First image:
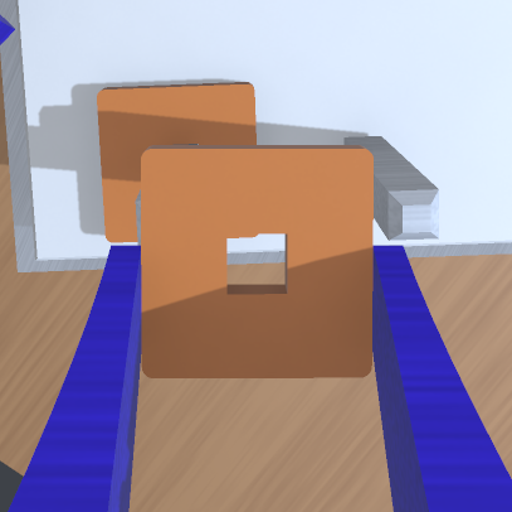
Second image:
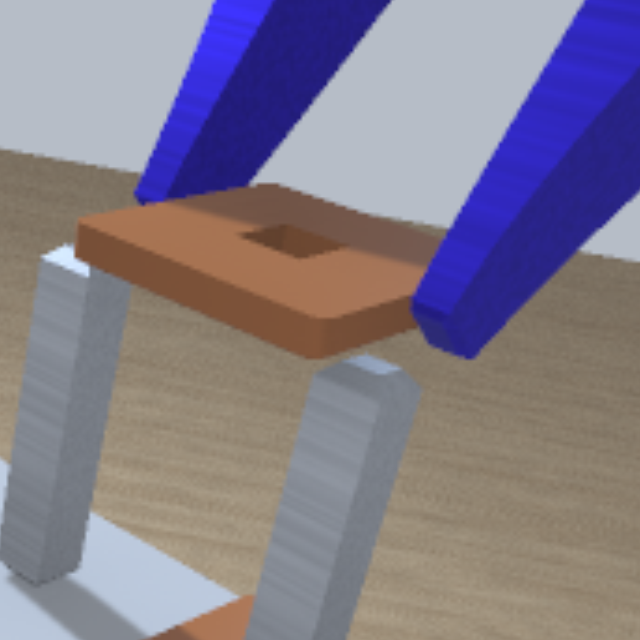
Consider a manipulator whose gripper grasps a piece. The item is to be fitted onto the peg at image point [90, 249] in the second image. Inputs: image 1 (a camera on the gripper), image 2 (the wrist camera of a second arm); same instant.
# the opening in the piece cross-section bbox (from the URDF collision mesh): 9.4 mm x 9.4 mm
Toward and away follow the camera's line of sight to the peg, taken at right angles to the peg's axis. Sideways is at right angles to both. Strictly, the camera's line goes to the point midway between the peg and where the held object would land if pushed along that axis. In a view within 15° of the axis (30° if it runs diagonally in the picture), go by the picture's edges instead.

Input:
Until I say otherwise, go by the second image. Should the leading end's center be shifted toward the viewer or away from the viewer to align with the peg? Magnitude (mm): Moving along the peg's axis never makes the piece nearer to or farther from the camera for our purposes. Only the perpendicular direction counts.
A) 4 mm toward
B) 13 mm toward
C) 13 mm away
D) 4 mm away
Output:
C
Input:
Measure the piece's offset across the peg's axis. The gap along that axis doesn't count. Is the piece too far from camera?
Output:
No
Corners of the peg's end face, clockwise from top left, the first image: (402, 205), (430, 204), (430, 231), (402, 232)
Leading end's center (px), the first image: (255, 255)
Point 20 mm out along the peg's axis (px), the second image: (117, 86)
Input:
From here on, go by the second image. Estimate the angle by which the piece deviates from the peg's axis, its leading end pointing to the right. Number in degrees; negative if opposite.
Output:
3.1
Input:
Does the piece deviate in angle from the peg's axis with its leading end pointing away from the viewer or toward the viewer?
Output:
Away
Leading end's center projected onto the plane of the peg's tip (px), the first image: (254, 246)
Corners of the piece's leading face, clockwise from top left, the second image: (67, 257), (264, 215), (505, 300), (314, 364)
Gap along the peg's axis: 4 mm
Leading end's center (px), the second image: (285, 278)
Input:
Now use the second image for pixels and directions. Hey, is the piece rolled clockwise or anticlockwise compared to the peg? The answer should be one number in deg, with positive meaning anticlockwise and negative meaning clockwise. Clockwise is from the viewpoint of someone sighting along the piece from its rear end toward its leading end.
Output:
-2.3
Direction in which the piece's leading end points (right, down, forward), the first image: [-0.01, -0.04, 1.00]
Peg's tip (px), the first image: (416, 218)
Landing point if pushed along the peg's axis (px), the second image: (277, 314)
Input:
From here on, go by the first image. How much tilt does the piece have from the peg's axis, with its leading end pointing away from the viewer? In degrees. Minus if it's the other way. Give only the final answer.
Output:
3.9
